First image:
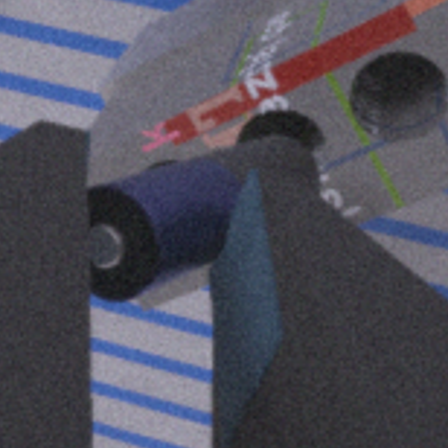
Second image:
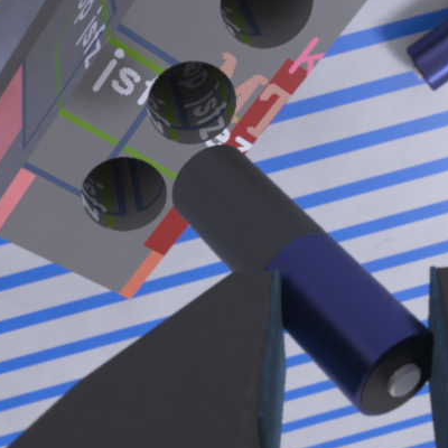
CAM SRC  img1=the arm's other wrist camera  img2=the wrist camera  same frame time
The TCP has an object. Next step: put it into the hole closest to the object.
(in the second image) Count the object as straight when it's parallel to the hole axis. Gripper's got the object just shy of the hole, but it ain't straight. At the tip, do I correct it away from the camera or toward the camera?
Away
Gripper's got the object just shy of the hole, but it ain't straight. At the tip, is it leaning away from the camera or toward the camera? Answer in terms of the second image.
Toward
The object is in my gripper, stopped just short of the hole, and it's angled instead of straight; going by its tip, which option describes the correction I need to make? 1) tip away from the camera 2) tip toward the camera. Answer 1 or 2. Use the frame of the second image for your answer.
1
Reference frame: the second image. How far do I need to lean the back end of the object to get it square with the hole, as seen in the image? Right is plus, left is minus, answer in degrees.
-20.0°
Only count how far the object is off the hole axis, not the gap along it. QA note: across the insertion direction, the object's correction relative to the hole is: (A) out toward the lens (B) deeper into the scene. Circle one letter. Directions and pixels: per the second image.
A
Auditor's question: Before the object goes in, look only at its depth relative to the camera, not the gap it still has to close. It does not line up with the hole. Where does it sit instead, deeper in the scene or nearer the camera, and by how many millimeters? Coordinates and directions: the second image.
Deeper in the scene, 4 mm
